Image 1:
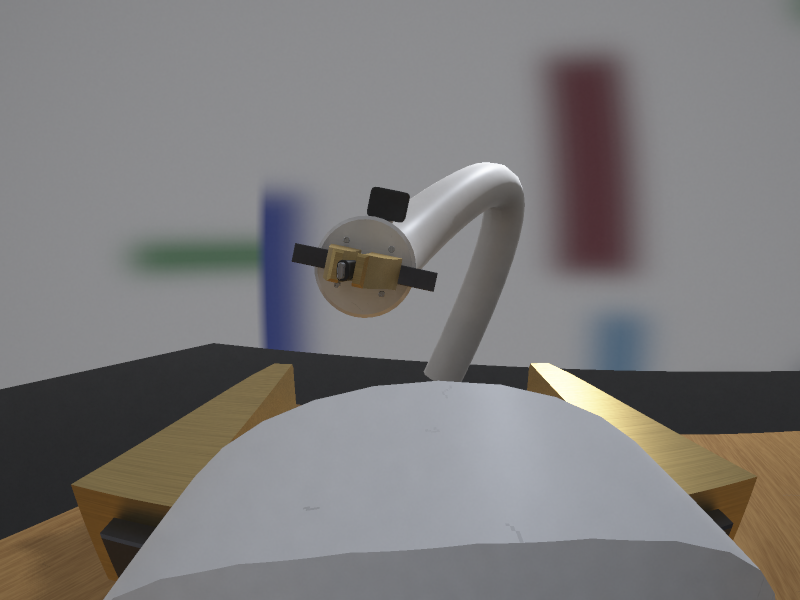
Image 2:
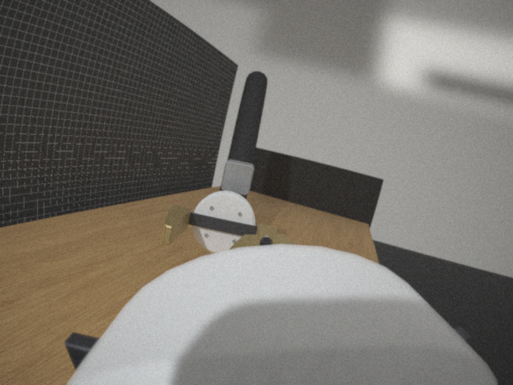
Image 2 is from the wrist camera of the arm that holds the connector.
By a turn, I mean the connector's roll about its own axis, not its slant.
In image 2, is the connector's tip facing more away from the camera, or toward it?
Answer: Away

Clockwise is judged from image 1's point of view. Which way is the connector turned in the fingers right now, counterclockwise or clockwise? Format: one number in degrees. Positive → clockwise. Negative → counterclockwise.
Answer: -8
